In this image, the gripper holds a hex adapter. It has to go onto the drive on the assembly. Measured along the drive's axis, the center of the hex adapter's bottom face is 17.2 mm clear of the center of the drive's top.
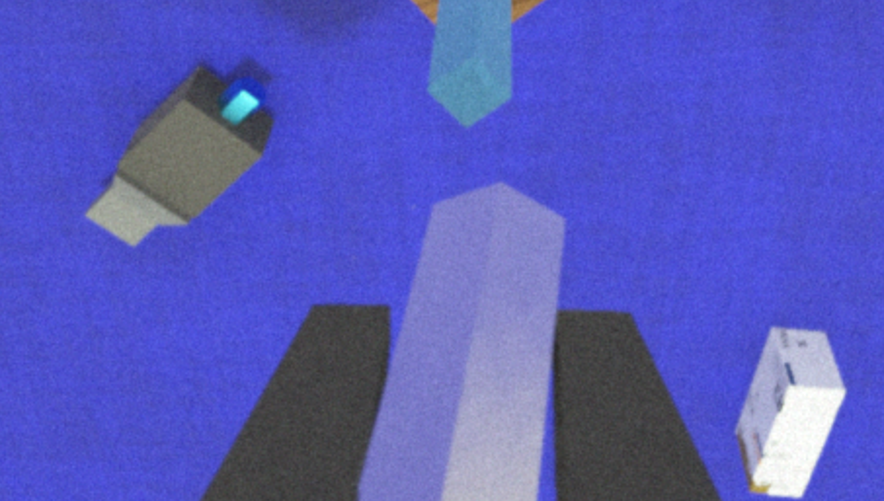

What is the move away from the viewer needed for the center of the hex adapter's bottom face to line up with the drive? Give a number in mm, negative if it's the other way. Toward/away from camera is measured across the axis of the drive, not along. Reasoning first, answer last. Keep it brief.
Leading end at (498, 236), drive at (469, 97)
Gap along the axis ≈ 17.2 mm
Pushed straight on, it lands at (499, 126)
Its miss has a component of 28.1 px away from the viewer
Scale that way ≈ 8.1 px/mm
Offset = 28.1 / 8.1 = 3.5 mm
So: -3.5

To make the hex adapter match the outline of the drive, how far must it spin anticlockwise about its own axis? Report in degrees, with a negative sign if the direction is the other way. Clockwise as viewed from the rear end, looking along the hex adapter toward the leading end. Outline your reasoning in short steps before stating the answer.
Across its leading end, its midline runs from (437, 255) to (561, 217)
Matched to the drive, that would run from (445, 264) to (553, 207)
So it's rolled about 12° clockwise
So: 12

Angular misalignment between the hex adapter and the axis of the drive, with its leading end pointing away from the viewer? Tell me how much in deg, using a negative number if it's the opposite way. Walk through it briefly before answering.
Leading end at (498, 236)
20 mm back along its center line: (464, 426)
If it were straight, that would be at (495, 419)
The difference has a component of 9.3 px away from the viewer
At about 9.33 px/mm, that's 9.3 / 9.33 = 1.0 mm
Its rear end leans asin(1.0 / 20) = 3° that way, so its leading end points toward the viewer
So: -3
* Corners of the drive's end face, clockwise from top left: (432, 94), (472, 66), (505, 100), (466, 127)
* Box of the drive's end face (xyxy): [432, 66, 505, 127]
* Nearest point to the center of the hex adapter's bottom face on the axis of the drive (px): (462, 205)
